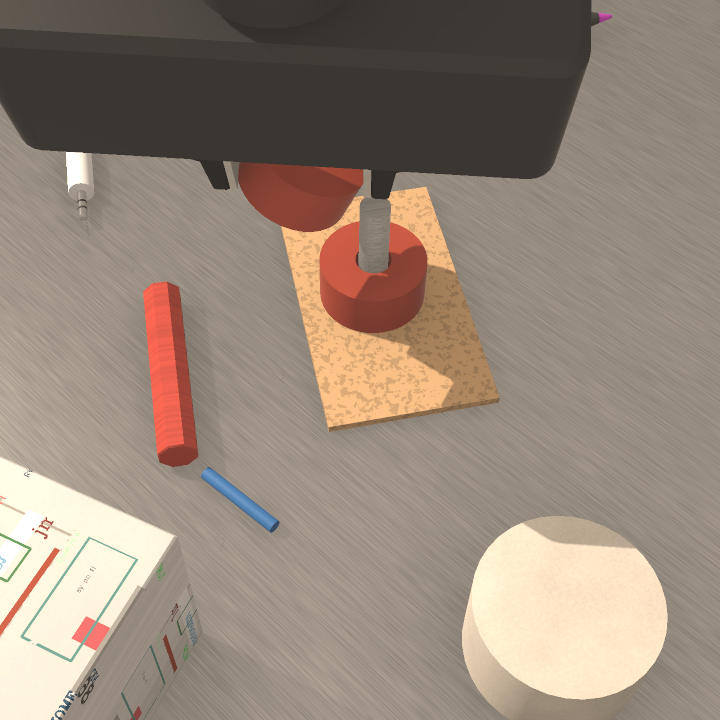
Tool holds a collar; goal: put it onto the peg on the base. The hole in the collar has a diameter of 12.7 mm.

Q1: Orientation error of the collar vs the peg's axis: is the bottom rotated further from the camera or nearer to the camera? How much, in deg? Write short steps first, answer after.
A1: Bottom at (292, 185)
10 mm back along its center line: (303, 165)
If it were straight, that would be at (291, 162)
The difference has a component of 1.1 px nearer to the camera
At about 2.22 px/mm, that's 1.1 / 2.22 = 0.5 mm
Its rear end leans asin(0.5 / 10) = 3° that way, so its bottom points further from the camera
=> Further, 3 degrees
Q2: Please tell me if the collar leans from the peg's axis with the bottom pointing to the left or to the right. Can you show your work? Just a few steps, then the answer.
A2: Bottom at (292, 185)
10 mm back along its center line: (303, 165)
If it were straight, that would be at (291, 162)
The difference has a component of 12.1 px to the right
At about 3.17 px/mm, that's 12.1 / 3.17 = 3.8 mm
Its rear end leans asin(3.8 / 10) = 22° that way, so its bottom points to the left
=> Left
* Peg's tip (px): (375, 206)
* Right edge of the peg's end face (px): (391, 206)
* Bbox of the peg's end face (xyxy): [359, 194, 391, 217]
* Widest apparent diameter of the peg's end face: 31 px
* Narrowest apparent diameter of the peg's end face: 23 px
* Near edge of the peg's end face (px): (375, 217)
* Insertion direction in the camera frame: [-0.01, 0.59, 0.81]
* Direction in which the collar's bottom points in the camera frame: [-0.39, 0.51, 0.77]
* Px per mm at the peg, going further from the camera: 2.2
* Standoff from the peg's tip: 9.3 mm
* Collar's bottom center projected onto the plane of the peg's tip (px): (293, 205)
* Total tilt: 23 degrees
